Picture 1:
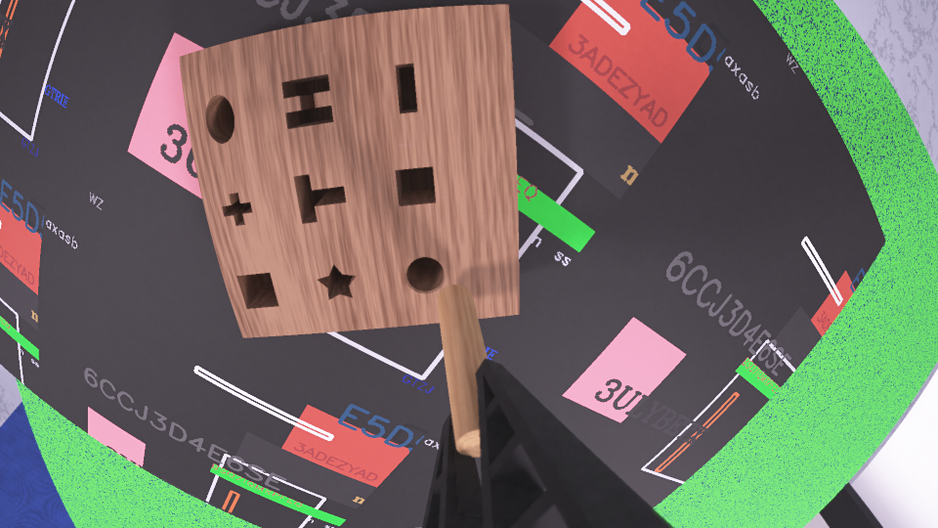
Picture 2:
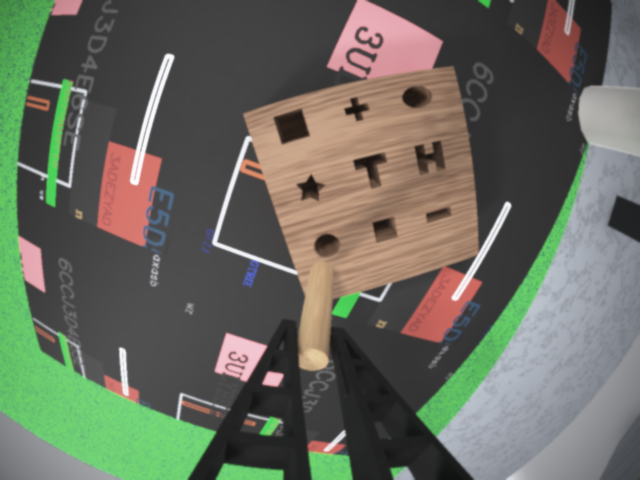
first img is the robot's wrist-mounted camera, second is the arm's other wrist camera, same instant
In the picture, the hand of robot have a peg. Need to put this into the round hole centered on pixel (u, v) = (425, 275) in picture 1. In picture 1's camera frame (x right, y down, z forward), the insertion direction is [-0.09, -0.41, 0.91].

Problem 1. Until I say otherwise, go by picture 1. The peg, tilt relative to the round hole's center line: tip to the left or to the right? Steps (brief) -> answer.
Tip at (454, 299)
50 mm back along its center line: (477, 423)
If it were straight, that would be at (470, 403)
The difference has a component of 6.8 px to the right
At about 4.33 px/mm, that's 6.8 / 4.33 = 1.6 mm
Its tail end leans asin(1.6 / 50) = 2° that way, so its tip points to the left
Answer: left

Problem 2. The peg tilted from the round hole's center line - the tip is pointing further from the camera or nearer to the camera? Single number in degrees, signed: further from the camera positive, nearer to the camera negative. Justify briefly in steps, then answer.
If it were straight, the peg would be seen about 29° from end-on
It's seen about 37° from end-on
Its tail end leans 37 - 29 = 8° further from the camera, so its tip points nearer to the camera
Answer: -8

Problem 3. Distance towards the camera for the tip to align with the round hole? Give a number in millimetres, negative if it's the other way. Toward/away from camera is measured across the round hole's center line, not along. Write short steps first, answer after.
Picture 1: tip at (454, 299), round hole at (425, 275)
Picture 2: tip at (322, 271), round hole at (327, 246)
Let g be the gap along the axis, d the offset away from picture 1's camera, and s the offset to the right in picture 1
s ≈ 9.1 mm
In picture 1 it looks 7.9 mm out along the axis: 0.42 g + 0.9 d - 0.07 s = 7.9
In picture 2 it looks -5.2 mm across the axis (right is positive): -1.0 d + 0.04 s = -5.2
Solving: g = 8.4 mm, d = 5.6 mm
Answer: 5.6

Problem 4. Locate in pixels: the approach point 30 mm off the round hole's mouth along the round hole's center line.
(426, 321)

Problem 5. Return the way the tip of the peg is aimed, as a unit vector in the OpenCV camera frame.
[-0.13, -0.53, 0.84]

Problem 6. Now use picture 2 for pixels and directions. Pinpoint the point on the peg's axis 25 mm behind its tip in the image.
(318, 303)

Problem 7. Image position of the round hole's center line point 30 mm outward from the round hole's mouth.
(333, 275)

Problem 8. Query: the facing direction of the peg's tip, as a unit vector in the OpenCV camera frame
[0.11, -0.44, 0.89]

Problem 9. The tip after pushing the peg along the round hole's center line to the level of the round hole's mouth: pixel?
(321, 264)

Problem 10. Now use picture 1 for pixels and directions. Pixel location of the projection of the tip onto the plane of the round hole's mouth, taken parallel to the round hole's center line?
(453, 287)
